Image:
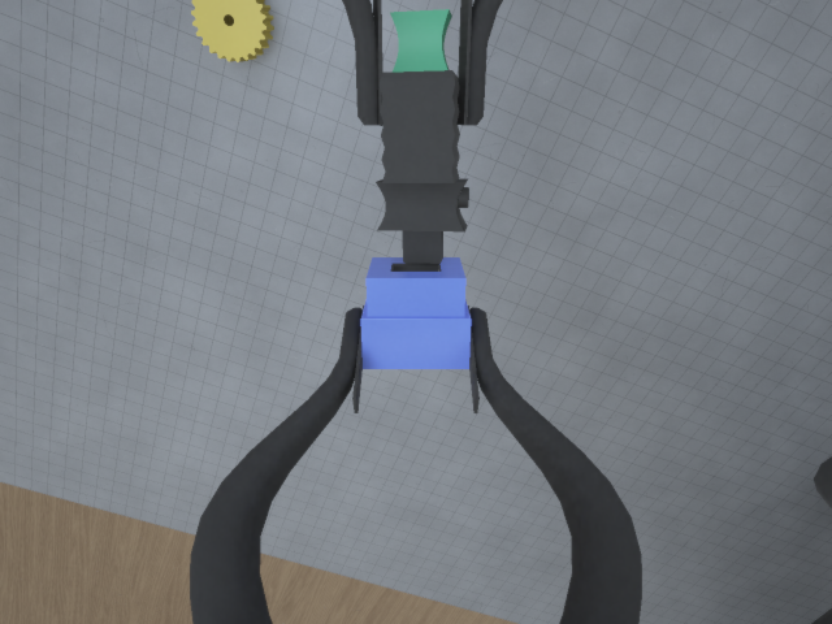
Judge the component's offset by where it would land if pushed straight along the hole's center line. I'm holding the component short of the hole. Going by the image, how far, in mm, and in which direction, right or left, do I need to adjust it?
2 mm, left

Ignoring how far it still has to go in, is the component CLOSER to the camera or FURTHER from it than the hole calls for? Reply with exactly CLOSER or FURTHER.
FURTHER

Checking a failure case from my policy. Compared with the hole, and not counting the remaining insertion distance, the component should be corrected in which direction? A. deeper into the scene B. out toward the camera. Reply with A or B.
B

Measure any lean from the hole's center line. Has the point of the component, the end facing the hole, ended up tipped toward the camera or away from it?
Toward the camera

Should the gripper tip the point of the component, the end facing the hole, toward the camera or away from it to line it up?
Away from it
